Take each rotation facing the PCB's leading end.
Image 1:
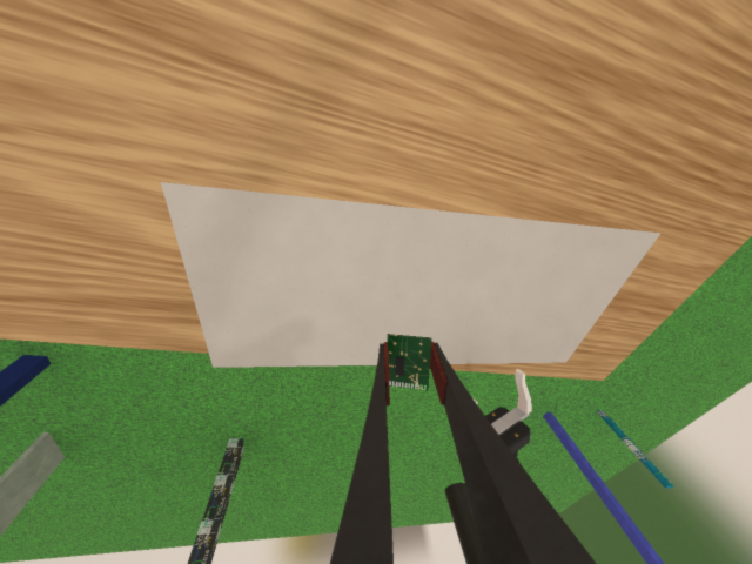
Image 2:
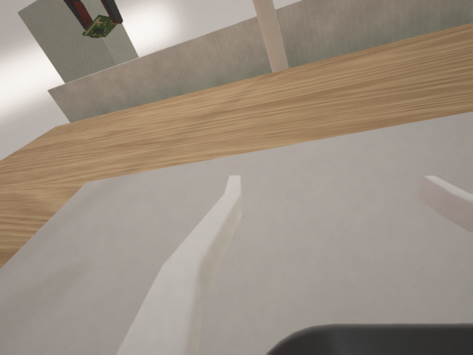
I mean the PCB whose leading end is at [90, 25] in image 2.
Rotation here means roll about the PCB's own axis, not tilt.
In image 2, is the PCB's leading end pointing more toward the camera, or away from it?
toward
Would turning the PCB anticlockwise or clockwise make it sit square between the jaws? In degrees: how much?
clockwise, 11 degrees
